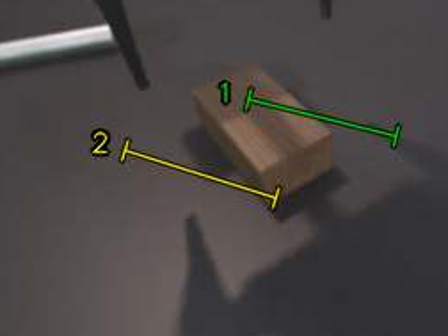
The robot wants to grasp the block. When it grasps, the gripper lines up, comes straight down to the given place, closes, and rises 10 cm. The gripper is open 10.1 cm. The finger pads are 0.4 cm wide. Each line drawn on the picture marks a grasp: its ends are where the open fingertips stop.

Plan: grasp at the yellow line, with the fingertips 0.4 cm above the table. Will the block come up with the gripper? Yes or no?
No
